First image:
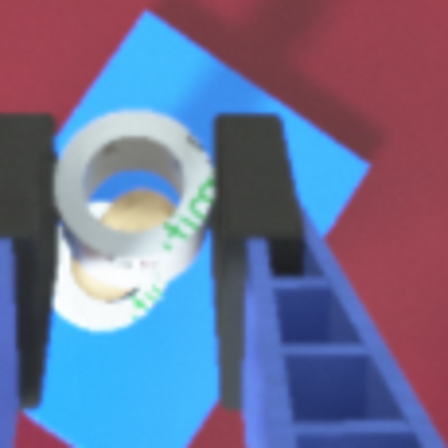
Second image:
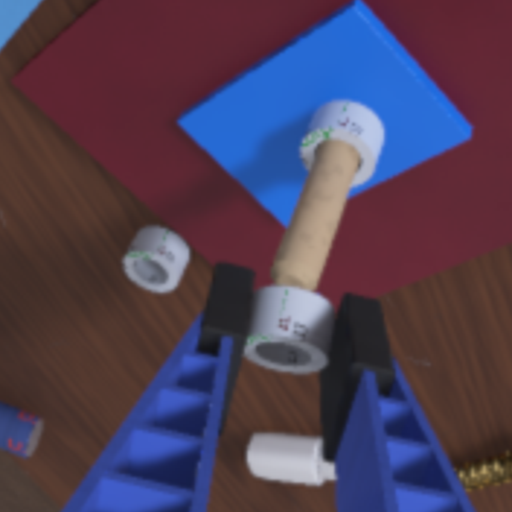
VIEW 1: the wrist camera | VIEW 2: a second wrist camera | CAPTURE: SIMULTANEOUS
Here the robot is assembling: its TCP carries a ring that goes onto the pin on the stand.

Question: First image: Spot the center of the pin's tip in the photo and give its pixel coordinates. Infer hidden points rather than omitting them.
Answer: (145, 227)

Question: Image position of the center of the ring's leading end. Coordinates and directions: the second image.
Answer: (292, 306)

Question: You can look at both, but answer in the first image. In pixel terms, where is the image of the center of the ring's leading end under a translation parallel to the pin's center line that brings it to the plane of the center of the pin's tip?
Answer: (130, 220)

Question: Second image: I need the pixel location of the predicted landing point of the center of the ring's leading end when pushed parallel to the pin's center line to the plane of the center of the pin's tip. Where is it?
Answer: (298, 290)

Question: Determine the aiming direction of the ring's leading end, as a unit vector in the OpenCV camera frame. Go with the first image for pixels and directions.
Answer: [0.00, 0.41, 0.91]

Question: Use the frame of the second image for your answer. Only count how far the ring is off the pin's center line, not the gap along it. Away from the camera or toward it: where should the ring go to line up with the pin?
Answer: Toward it

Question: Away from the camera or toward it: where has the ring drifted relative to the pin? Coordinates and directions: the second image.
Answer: Away from it

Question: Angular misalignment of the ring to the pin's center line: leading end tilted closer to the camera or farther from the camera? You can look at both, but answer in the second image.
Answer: closer

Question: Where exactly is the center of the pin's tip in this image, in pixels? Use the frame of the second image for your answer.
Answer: (290, 285)

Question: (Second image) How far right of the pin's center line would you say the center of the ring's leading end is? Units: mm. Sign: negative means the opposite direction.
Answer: 1.7

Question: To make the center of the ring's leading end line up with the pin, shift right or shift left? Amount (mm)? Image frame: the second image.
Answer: left, 1.7 mm

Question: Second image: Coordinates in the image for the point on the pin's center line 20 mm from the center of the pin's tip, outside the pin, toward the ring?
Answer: (261, 364)

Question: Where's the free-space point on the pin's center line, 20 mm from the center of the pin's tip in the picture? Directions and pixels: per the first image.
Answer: (169, 203)

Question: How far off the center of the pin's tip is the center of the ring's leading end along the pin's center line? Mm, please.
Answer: 4.2 mm

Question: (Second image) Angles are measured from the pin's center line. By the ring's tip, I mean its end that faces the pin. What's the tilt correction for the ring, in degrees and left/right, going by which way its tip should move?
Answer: 7.8° right

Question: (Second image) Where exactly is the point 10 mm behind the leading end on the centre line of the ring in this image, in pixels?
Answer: (283, 353)

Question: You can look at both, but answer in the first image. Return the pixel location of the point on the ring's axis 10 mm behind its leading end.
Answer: (133, 184)

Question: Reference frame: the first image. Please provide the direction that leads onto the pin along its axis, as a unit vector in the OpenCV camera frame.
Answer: [-0.14, 0.20, 0.97]

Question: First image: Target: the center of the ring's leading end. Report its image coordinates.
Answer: (135, 216)
